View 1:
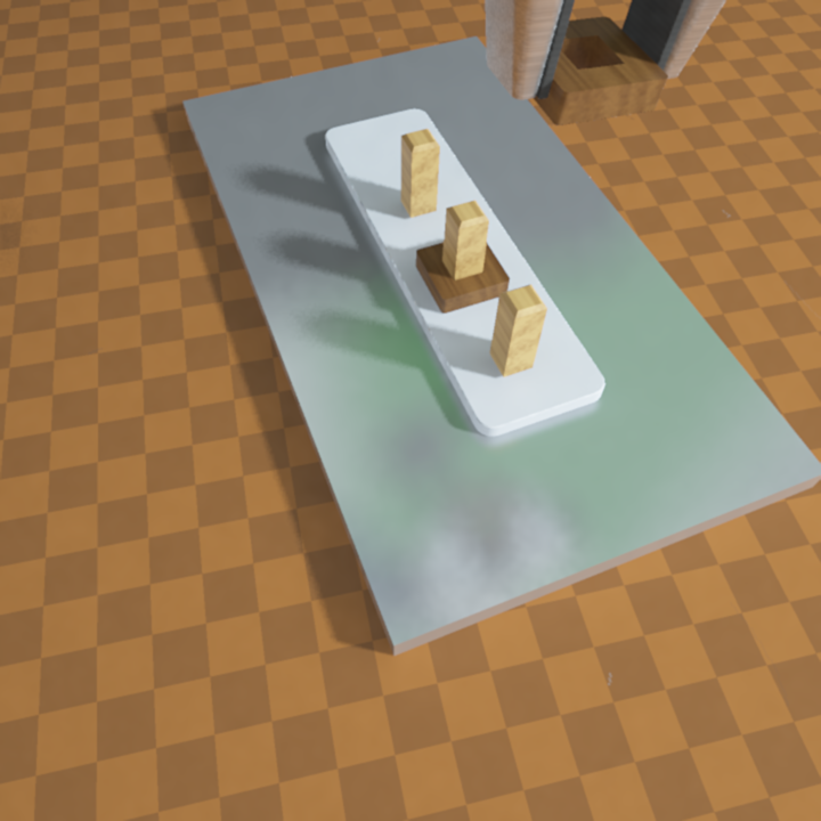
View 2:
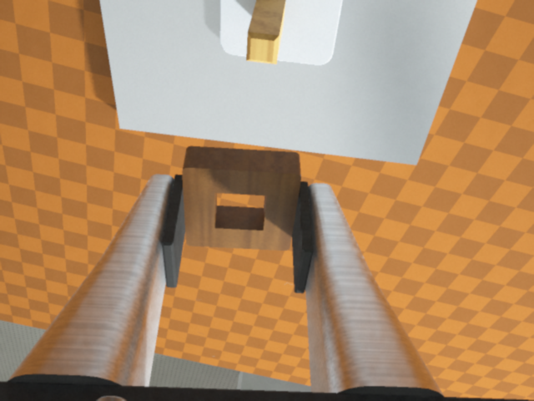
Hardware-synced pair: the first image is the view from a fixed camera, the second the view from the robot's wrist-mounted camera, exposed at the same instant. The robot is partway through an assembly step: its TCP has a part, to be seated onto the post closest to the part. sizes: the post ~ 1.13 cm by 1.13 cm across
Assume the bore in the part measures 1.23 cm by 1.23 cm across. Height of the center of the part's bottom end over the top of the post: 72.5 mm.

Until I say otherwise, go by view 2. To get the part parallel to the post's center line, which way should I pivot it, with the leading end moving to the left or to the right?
Right

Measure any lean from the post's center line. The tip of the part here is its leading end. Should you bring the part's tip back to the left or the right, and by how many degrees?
The right, 6°

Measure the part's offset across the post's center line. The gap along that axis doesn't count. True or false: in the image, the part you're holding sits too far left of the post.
False

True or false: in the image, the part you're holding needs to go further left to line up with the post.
True
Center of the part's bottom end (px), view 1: (577, 85)
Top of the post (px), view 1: (524, 297)
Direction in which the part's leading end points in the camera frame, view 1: [-0.10, 0.58, 0.81]
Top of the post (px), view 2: (261, 50)
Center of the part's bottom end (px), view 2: (241, 189)
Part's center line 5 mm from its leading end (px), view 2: (240, 203)
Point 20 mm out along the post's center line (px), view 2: (255, 80)
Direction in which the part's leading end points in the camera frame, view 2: [0.00, -0.70, 0.71]
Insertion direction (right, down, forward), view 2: [0.10, -0.69, 0.71]
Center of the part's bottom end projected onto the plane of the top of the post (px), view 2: (269, 51)
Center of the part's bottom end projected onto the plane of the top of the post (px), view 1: (531, 295)
